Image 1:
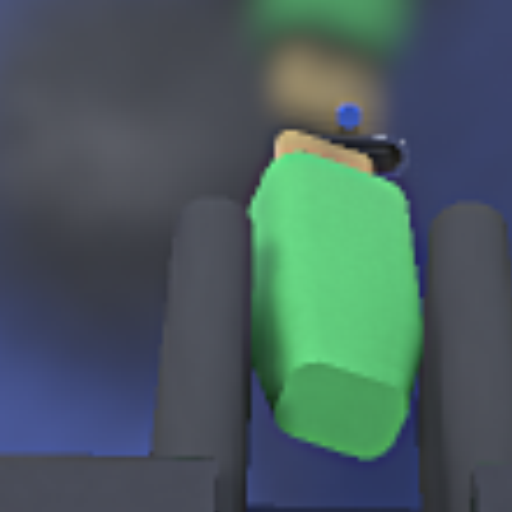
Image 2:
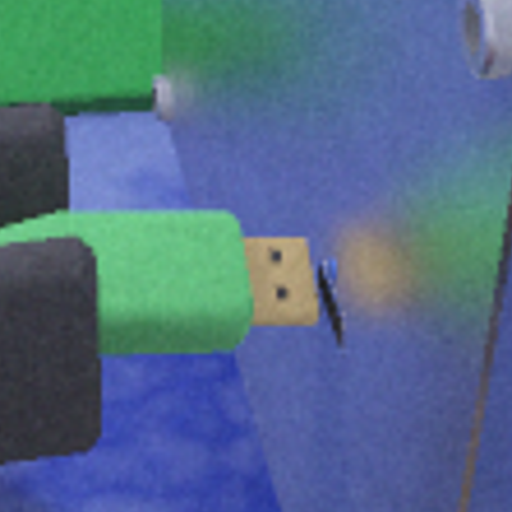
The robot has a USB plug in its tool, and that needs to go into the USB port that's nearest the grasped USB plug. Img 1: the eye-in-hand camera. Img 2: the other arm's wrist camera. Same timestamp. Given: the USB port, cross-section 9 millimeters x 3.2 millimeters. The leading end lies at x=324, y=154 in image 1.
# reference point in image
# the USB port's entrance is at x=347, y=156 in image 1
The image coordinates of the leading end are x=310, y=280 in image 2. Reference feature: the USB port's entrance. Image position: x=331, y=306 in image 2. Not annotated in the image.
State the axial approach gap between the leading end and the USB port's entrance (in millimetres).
2
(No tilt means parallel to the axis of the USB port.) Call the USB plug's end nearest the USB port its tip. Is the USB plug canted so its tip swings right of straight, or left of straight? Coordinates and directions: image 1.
Left
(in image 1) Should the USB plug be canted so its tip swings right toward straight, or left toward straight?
Right
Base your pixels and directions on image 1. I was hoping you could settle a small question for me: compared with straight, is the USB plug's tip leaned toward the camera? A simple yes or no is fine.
No
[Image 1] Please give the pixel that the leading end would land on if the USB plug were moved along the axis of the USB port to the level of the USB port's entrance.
x=324, y=140
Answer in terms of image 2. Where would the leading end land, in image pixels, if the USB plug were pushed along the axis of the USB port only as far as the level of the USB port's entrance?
x=327, y=278
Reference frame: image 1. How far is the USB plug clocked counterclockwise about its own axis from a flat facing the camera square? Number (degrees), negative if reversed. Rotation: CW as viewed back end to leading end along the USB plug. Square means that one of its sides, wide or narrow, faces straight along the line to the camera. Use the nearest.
-26.1
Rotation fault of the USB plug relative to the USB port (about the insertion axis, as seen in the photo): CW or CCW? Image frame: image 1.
CW
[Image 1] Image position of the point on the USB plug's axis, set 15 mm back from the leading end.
x=332, y=273
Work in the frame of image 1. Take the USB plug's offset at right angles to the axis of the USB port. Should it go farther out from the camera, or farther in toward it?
Farther out from the camera, 2 mm.
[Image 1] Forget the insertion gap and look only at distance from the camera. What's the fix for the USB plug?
Move it away from the camera.
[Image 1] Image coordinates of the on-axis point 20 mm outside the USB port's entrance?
x=349, y=360
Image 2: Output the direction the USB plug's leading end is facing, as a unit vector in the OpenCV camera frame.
[0.95, 0.01, 0.30]
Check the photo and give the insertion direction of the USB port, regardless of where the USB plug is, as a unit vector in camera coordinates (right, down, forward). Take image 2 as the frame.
[0.98, -0.11, 0.16]
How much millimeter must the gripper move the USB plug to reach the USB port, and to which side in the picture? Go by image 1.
2 mm to the right
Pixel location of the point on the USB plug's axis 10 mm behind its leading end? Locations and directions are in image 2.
x=201, y=282
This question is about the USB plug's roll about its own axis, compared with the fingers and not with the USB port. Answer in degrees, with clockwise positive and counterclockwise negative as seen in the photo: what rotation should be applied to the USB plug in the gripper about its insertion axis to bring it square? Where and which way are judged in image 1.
-21.1°
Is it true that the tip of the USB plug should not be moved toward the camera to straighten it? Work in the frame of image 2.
No
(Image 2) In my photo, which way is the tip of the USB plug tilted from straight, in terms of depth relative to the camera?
Away from the camera
